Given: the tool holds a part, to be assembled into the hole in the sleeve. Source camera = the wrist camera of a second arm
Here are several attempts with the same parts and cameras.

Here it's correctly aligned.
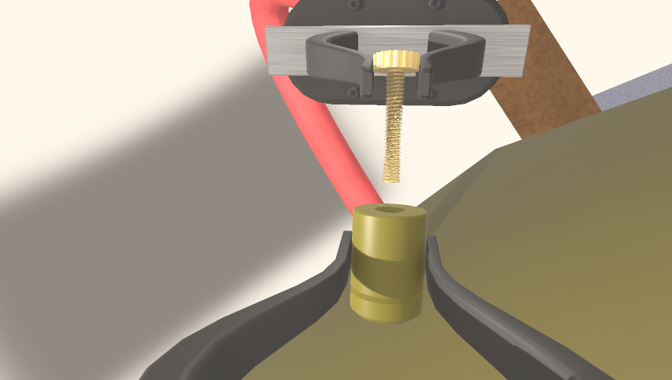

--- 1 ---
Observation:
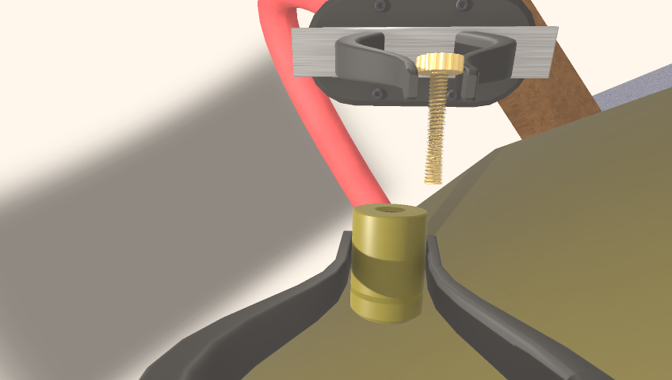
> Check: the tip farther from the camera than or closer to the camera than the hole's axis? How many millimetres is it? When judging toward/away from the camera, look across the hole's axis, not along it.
2.3 mm farther
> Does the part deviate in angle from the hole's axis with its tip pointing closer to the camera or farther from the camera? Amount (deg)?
0°
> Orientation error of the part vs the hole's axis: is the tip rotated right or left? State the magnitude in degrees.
0°
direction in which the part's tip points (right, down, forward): [-0.02, 0.99, 0.14]

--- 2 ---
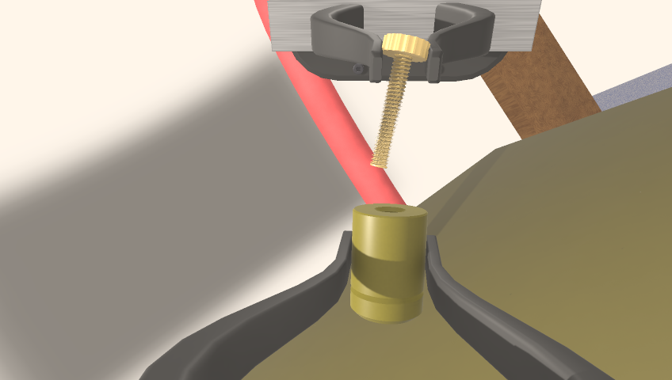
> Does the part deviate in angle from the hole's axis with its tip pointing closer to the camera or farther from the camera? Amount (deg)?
1° farther
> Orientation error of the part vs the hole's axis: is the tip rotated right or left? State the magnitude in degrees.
11° left
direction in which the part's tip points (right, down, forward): [-0.20, 0.96, 0.17]

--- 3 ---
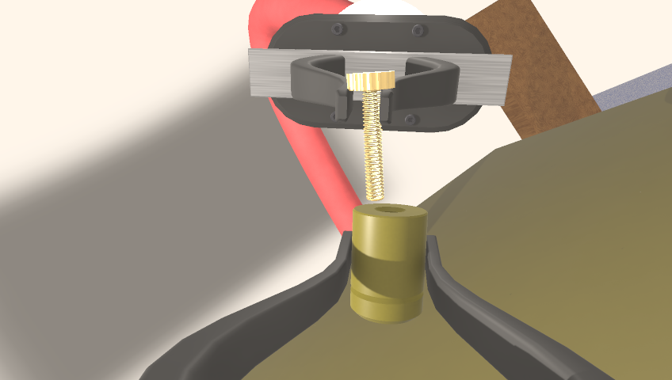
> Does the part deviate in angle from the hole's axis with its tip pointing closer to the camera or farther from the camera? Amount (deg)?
10° farther
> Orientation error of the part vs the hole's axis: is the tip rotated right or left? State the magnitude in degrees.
4° right
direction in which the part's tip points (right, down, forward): [0.06, 0.95, 0.30]

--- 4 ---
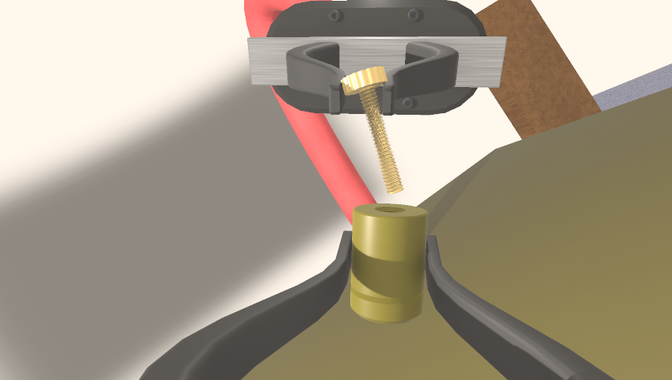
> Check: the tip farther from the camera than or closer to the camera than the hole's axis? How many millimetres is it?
2.1 mm farther
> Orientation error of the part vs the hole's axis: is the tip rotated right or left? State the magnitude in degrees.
18° right
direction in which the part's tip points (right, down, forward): [0.29, 0.95, 0.11]

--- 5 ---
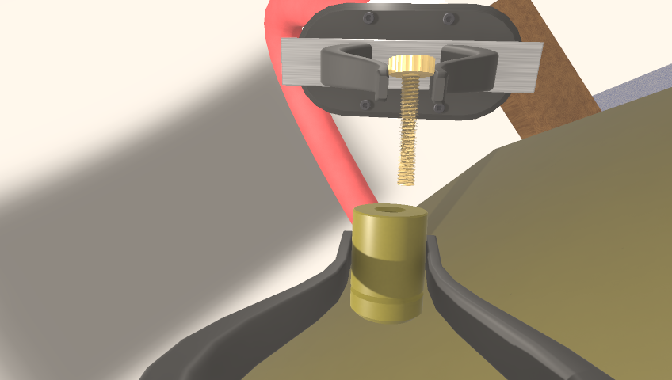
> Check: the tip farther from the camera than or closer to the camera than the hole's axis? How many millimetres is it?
1.2 mm farther
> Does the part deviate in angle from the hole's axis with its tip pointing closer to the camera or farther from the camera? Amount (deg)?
0°
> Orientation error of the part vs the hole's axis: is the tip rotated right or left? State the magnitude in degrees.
0°
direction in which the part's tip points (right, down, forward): [-0.02, 0.99, 0.14]

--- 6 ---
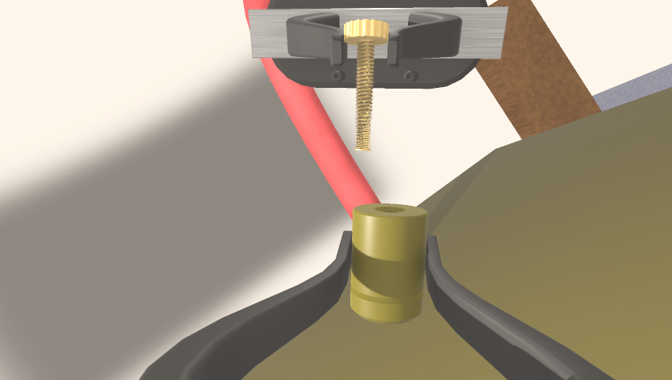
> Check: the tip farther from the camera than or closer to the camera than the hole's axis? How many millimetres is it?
3.3 mm farther
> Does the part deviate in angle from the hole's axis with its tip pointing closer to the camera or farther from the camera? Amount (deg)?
0°
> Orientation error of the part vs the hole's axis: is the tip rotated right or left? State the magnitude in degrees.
0°
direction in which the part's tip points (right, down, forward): [-0.02, 0.99, 0.14]
